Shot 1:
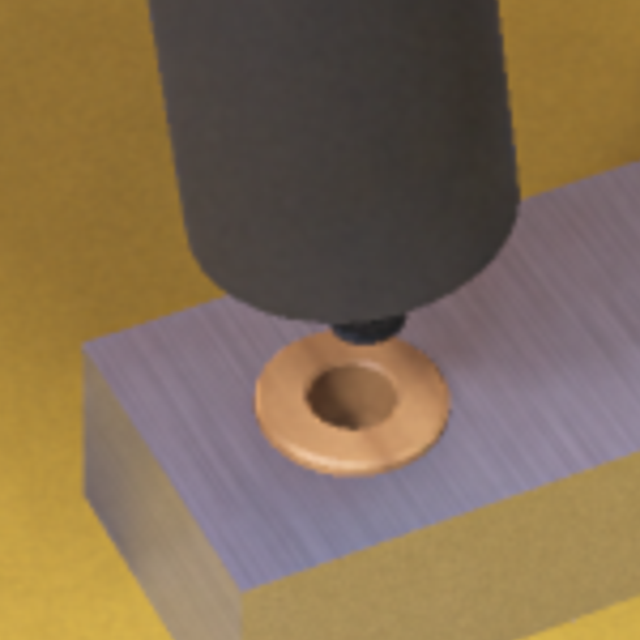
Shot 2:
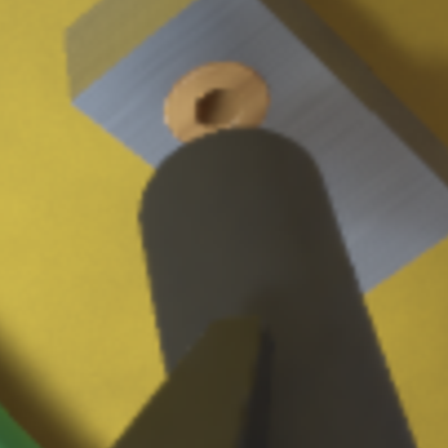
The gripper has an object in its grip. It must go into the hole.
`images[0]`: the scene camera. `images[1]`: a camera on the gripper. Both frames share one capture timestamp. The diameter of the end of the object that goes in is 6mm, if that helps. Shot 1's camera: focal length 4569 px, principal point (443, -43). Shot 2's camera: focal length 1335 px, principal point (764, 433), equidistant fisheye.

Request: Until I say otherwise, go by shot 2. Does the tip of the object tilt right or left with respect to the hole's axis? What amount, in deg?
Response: 0 deg

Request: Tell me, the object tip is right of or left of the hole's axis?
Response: Left

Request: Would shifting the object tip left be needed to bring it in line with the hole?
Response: No

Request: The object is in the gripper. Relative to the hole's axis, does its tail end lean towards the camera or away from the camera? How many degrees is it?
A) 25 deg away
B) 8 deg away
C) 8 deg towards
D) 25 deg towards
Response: C

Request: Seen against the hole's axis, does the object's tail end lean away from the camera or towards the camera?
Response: Towards
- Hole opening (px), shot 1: (352, 394)
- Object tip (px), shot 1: (368, 319)
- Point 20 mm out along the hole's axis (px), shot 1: (361, 197)
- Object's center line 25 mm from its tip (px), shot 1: (332, 63)
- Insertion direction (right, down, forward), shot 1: [-0.04, 0.77, 0.64]
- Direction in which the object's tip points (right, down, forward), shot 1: [0.09, 0.76, 0.64]
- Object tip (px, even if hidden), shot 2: (221, 159)
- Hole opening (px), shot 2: (218, 109)
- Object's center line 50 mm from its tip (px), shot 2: (288, 421)
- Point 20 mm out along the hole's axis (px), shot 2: (242, 207)
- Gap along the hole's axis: 9.0 mm
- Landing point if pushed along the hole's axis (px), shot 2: (210, 117)
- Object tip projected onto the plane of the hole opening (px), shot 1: (364, 406)
